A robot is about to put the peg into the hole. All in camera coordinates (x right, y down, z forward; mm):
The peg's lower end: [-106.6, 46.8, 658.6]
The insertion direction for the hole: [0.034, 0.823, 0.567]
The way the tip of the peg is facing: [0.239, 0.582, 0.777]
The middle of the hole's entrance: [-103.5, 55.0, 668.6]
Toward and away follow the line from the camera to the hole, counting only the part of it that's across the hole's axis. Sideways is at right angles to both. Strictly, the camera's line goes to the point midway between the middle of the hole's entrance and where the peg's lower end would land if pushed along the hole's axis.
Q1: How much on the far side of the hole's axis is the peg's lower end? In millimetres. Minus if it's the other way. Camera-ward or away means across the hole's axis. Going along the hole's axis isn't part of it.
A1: -2.9

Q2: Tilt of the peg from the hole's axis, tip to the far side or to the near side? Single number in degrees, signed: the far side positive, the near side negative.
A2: 15

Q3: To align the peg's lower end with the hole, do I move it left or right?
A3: Right

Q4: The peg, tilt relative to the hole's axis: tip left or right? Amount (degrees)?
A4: Right, 16 degrees
